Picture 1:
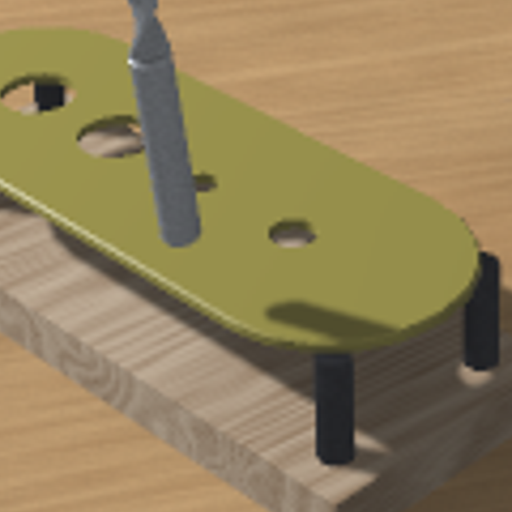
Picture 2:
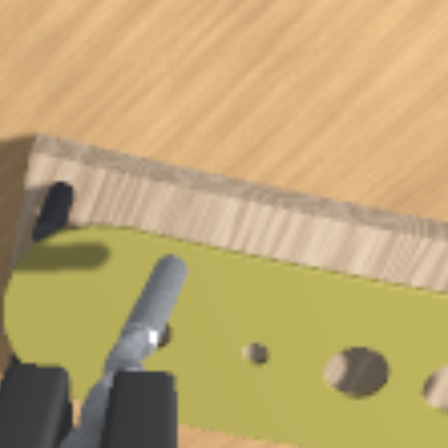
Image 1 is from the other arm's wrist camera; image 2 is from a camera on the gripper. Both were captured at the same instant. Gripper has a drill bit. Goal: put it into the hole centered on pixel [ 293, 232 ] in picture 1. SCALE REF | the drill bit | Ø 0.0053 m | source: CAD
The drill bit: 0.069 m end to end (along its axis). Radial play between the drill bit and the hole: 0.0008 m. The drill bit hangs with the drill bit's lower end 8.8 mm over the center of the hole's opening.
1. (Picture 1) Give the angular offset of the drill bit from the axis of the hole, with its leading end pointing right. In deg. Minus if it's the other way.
4.1
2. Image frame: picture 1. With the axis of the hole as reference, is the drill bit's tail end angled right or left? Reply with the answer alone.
left
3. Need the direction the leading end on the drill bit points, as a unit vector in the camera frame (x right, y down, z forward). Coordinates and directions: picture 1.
[0.08, 0.78, 0.61]
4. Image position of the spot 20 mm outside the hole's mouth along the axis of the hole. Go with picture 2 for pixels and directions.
[140, 402]
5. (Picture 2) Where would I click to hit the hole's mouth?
[152, 333]
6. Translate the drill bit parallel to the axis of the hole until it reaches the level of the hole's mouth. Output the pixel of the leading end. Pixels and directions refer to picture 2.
[176, 242]
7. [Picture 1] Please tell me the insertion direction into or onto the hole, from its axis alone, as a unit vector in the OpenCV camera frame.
[0.02, 0.90, 0.43]
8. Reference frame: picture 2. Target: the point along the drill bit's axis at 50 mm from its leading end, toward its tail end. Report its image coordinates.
[108, 401]
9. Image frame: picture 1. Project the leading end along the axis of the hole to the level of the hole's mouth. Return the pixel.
[185, 292]
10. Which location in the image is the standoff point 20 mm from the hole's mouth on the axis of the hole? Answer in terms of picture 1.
[288, 103]
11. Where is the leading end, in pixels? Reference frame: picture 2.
[171, 269]
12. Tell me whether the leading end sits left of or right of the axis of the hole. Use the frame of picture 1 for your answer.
left
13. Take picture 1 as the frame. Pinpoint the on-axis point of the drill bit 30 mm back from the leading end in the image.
[151, 59]
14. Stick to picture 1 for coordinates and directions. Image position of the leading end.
[181, 235]
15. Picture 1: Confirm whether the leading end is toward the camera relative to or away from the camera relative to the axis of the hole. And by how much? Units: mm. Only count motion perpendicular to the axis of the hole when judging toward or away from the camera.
toward, 12.5 mm
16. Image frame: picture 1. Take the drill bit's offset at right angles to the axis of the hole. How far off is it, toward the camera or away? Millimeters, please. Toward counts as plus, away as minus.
+12.5 mm
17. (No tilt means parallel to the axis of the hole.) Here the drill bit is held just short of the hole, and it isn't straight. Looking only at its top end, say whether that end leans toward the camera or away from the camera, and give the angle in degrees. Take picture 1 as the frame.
Toward the camera, 12.2°
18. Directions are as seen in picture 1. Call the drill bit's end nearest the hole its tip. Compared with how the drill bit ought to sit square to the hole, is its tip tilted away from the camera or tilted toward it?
Away from the camera
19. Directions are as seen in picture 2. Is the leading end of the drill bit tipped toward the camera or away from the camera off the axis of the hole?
away
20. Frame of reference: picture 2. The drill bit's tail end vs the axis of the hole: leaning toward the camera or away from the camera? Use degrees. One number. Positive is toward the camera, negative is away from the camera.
11.5
